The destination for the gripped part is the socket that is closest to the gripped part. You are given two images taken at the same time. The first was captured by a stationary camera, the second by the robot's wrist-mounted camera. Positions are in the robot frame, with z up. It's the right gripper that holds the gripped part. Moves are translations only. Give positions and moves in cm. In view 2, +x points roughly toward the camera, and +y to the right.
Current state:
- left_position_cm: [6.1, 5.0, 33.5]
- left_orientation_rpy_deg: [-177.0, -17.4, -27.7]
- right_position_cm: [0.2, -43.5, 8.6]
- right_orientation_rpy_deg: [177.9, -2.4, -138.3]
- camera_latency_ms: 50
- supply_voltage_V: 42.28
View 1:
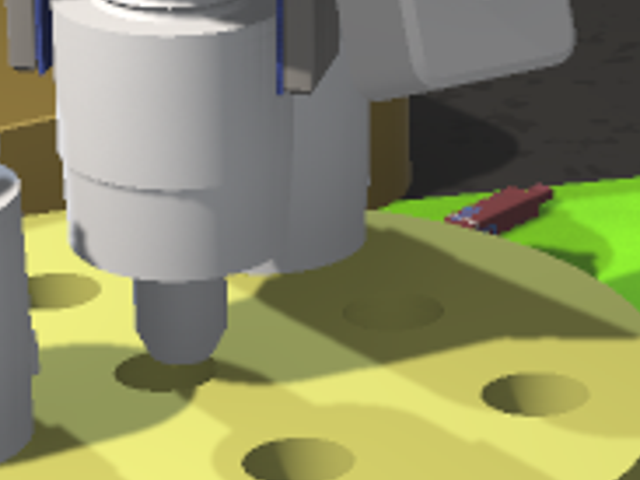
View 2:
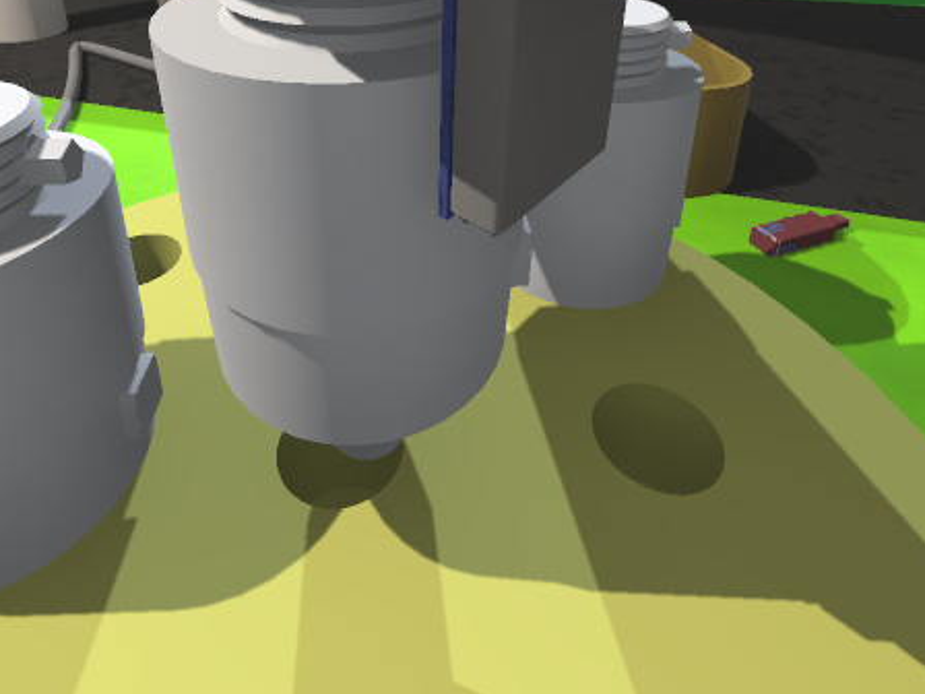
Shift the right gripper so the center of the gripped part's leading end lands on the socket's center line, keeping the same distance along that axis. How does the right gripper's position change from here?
[0.2, -0.5, 0.0]
